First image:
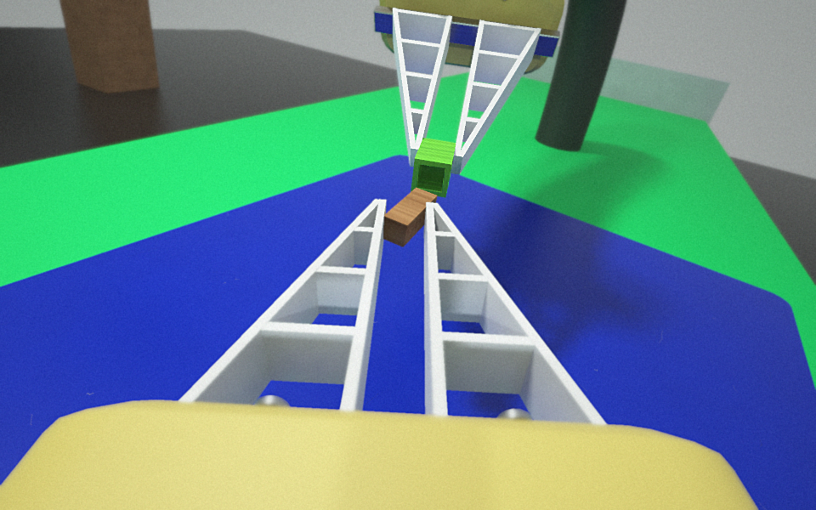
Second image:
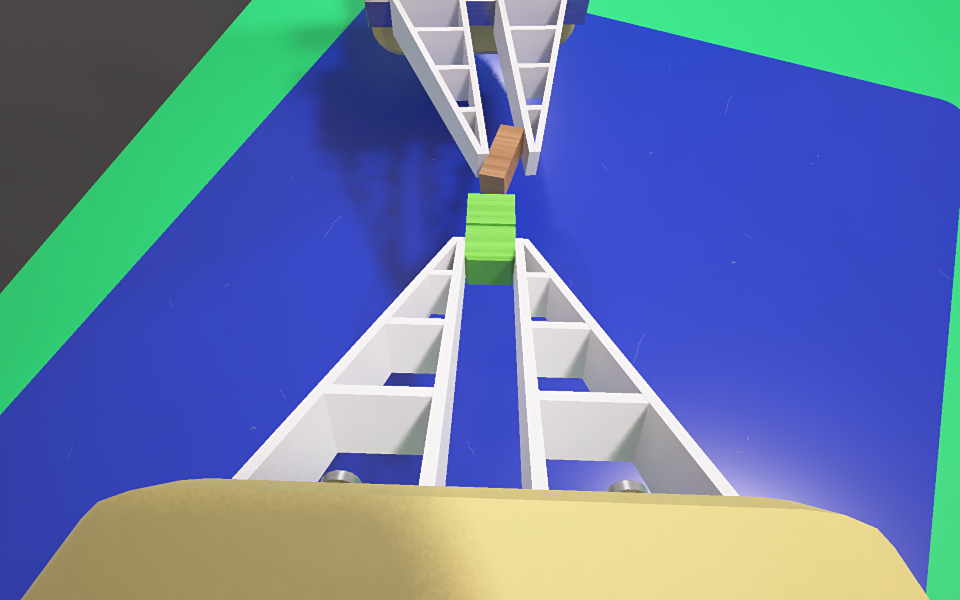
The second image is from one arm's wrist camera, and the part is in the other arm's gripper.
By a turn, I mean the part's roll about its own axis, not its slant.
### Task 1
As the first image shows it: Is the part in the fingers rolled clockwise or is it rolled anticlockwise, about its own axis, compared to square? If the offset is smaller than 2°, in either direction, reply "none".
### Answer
Clockwise

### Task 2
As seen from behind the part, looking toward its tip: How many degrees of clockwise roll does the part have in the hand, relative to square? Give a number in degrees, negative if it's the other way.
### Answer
6.9

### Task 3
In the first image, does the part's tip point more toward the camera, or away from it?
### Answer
Away
